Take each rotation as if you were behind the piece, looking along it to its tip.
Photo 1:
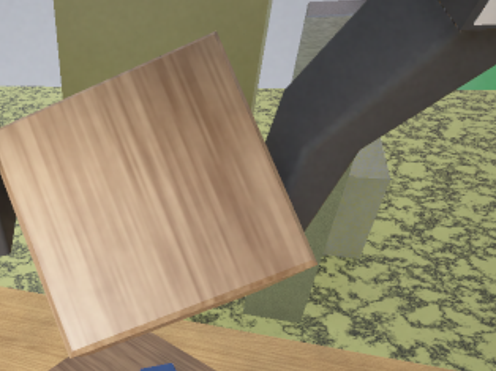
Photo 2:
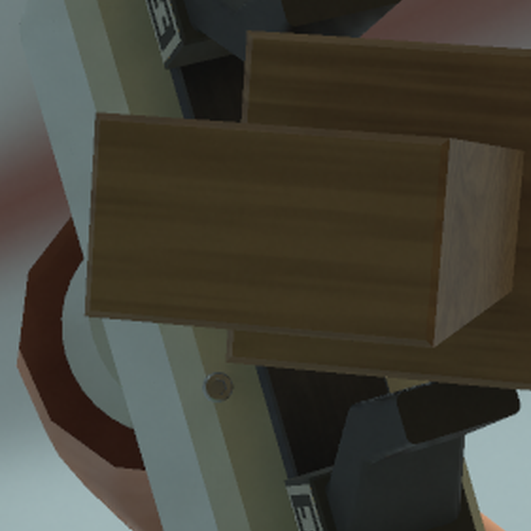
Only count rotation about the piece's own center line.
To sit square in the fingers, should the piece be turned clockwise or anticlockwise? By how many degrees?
clockwise, 21°
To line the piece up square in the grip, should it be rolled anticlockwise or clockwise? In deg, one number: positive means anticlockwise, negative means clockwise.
-21
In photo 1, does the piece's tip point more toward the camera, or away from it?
away
